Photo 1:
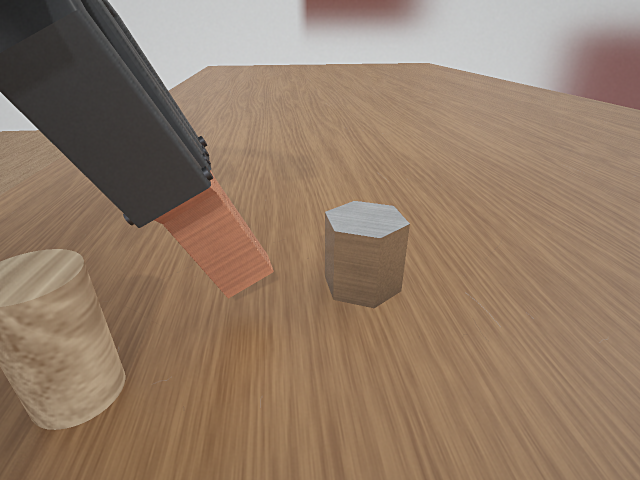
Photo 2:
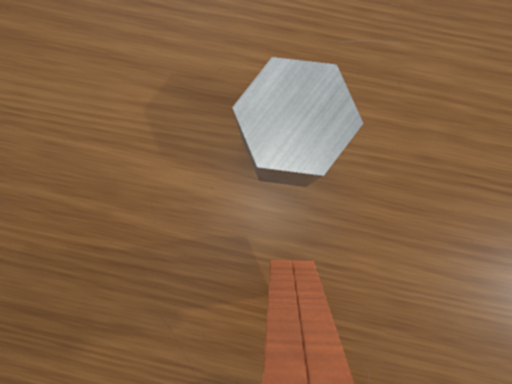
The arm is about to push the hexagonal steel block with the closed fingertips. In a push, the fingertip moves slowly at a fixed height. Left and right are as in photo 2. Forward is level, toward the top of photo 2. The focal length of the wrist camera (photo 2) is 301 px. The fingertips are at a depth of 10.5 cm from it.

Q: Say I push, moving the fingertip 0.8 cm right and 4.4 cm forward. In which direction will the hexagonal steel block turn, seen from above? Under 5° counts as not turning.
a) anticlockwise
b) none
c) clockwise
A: a
